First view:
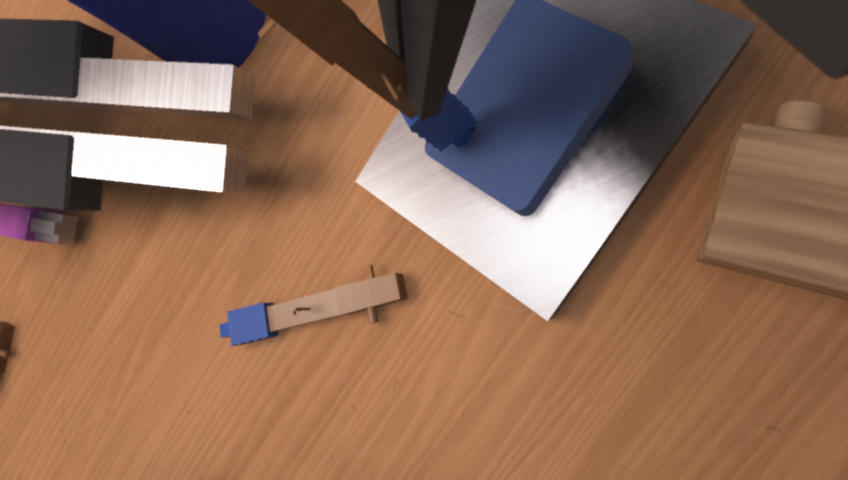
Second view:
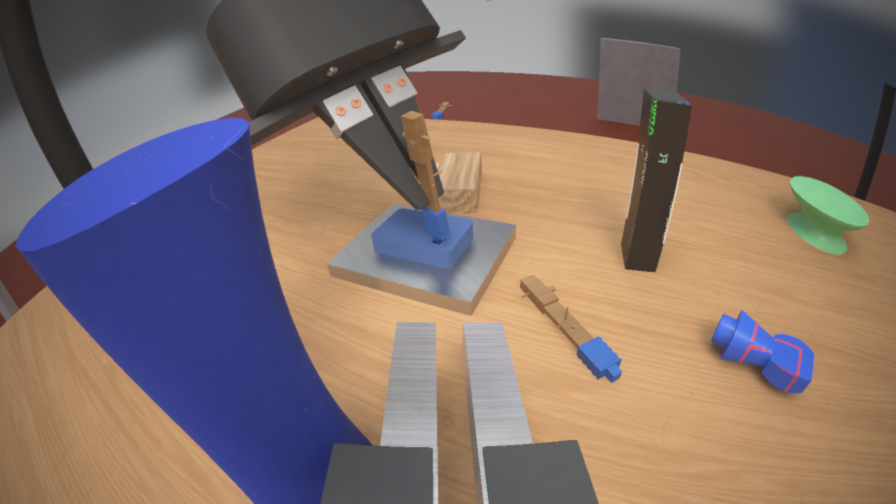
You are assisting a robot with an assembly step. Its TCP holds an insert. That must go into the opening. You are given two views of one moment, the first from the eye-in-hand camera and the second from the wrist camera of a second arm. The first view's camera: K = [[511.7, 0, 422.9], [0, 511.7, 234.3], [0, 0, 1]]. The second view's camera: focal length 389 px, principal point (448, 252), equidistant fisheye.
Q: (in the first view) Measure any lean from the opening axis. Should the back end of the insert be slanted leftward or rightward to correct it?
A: It should be slanted rightward.

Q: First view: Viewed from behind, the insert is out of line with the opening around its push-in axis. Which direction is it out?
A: Clockwise

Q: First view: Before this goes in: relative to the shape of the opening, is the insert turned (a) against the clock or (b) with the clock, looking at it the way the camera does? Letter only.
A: b

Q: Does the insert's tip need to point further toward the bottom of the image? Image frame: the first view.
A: No

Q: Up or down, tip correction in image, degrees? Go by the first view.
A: Up 6°

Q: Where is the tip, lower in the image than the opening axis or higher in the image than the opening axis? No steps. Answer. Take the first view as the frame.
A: lower

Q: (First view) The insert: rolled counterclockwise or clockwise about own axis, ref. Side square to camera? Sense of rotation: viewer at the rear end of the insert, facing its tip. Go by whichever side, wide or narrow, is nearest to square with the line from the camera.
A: clockwise
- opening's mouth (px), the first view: (463, 131)
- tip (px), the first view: (461, 136)
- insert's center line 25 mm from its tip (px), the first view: (410, 93)
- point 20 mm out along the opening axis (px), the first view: (435, 105)
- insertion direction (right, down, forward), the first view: [0.39, 0.11, 0.92]
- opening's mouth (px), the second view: (437, 240)
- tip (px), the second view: (440, 239)
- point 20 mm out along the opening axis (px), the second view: (433, 206)
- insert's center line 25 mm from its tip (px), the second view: (431, 200)
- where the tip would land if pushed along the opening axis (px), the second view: (440, 240)
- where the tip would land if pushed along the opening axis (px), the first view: (462, 136)
